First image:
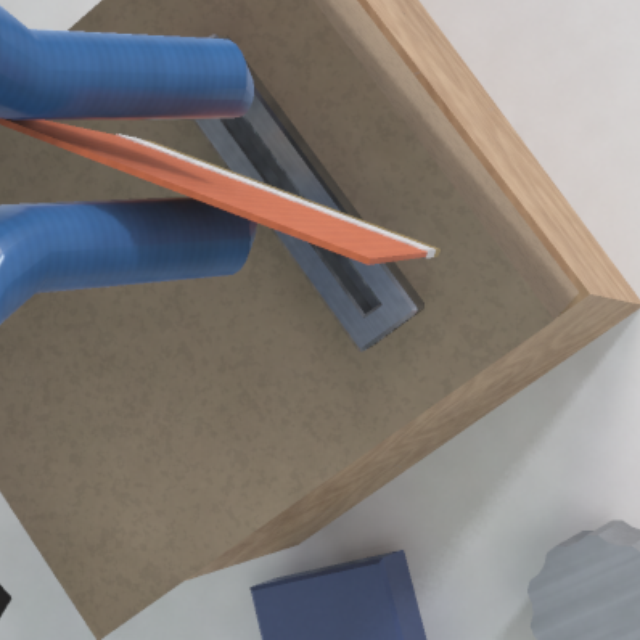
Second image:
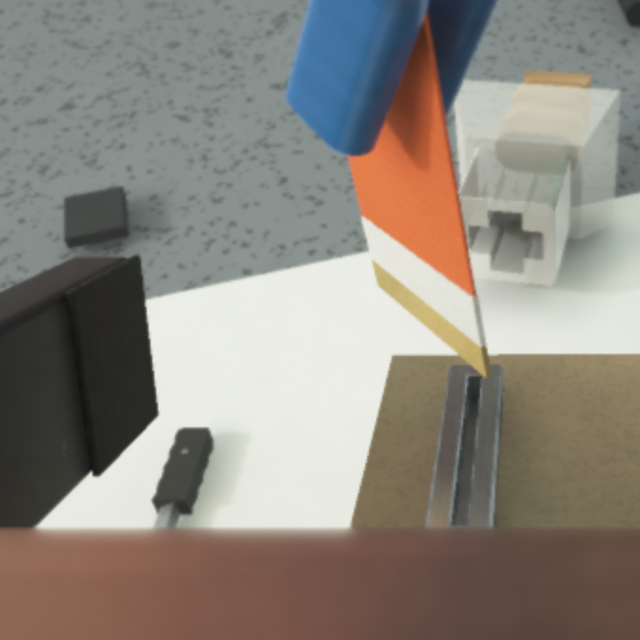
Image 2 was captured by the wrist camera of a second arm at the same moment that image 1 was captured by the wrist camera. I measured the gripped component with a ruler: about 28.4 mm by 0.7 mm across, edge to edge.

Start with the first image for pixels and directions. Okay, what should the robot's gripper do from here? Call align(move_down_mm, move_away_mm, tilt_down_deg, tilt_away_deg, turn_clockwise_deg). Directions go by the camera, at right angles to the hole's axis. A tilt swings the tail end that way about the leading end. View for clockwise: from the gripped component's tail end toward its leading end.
align(-0.7, 5.0, 3, 5, 33)
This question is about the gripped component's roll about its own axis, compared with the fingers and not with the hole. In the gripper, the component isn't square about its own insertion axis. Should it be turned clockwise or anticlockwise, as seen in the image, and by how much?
anticlockwise, 21°
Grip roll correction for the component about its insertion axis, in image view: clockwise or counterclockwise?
counterclockwise
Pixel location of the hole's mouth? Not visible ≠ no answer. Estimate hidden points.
(285, 190)
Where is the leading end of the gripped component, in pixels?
(290, 197)
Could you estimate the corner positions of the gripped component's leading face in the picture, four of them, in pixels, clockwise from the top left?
(156, 142), (435, 247), (432, 254), (153, 150)
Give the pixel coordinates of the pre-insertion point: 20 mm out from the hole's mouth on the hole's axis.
(218, 199)
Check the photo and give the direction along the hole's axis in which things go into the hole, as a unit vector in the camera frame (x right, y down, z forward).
[0.33, -0.03, 0.95]
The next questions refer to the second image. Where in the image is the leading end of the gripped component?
(429, 326)
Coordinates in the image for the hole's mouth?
(467, 441)
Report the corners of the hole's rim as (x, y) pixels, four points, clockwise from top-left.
(468, 374), (481, 374), (466, 523), (450, 523)
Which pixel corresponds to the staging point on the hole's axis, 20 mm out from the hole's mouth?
(459, 301)
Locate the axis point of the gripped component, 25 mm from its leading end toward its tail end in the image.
(386, 123)
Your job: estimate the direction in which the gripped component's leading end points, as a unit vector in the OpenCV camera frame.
[0.13, 0.83, 0.54]
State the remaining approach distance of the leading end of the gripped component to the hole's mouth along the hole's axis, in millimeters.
14.8 mm
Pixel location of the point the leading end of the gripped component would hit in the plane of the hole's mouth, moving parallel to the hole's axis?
(437, 426)
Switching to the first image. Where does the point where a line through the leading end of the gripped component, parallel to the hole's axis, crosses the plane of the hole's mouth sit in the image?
(333, 191)
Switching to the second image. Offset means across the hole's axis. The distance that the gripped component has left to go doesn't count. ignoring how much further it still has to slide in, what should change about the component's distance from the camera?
make it closer
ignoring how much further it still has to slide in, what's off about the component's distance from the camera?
it's too far
